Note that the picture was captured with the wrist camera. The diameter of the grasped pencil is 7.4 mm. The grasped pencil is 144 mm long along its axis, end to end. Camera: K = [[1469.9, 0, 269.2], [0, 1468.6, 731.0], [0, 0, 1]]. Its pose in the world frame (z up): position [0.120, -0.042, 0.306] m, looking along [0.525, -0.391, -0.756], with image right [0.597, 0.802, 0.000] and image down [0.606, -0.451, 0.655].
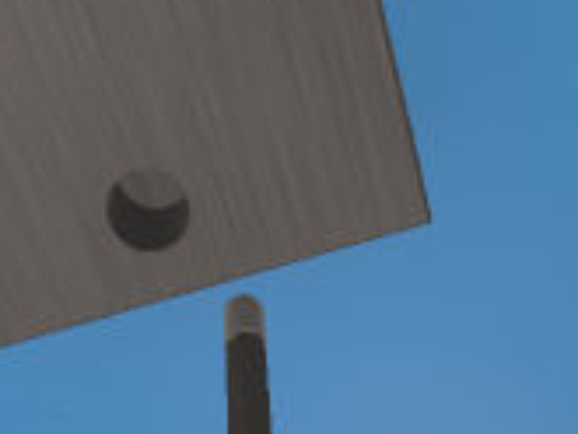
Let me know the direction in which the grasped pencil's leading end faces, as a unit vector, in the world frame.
[-0.04, -0.01, -1.00]
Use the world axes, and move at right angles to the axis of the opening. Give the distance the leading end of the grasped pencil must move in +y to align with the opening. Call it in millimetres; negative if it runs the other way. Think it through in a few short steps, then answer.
Move right ≈ -19.2 mm, along [0.69, 0.72, 0.00]
Move away from the camera ≈ -10.7 mm, along [0.72, -0.69, 0.00]
y: -19.2 × 0.72 + -10.7 × -0.69 = -6.4 mm
Answer: -6.4
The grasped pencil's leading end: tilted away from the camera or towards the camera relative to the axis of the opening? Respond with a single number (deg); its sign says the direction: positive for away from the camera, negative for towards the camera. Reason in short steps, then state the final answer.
Leading end at [243, 310]
30 mm back along its center line: [248, 393]
If it were straight, that would be at [241, 389]
The difference has a component of 3.4 px away from the camera
At about 5.39 px/mm, that's 3.4 / 5.39 = 0.6 mm
Its back end leans asin(0.6 / 30) = 1° that way, so its leading end points towards the camera
Answer: -1
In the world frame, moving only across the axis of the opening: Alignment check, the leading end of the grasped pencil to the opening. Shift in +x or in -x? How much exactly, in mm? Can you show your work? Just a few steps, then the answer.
Move right ≈ -19.2 mm, along [0.69, 0.72, 0.00]
Move away from the camera ≈ -10.7 mm, along [0.72, -0.69, 0.00]
x: -19.2 × 0.69 + -10.7 × 0.72 = -21.0 mm
Answer: 21.0 mm -x
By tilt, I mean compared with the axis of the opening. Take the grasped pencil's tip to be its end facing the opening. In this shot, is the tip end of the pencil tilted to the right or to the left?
It's tilted to the left.
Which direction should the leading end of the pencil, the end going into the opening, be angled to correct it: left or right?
right
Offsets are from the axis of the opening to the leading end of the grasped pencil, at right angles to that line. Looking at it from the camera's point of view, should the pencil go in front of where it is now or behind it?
front
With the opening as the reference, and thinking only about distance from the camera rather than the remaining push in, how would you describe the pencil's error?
Further from the camera than the target
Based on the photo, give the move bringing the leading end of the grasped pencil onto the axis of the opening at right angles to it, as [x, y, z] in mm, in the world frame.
[-21.0, -6.5, 0.0]
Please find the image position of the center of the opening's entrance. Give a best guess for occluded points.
[148, 211]
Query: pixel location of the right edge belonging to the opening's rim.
[188, 216]
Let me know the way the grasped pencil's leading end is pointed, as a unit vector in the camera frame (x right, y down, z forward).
[-0.04, -0.67, 0.74]
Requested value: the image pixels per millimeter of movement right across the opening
5.4
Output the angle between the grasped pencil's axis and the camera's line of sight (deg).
26
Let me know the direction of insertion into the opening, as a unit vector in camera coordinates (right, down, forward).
[0.00, -0.65, 0.76]
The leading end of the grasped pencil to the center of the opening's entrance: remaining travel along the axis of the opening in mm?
14.0 mm
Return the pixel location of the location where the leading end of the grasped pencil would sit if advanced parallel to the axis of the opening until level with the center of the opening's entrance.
[244, 278]
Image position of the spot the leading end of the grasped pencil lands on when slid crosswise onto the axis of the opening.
[143, 242]
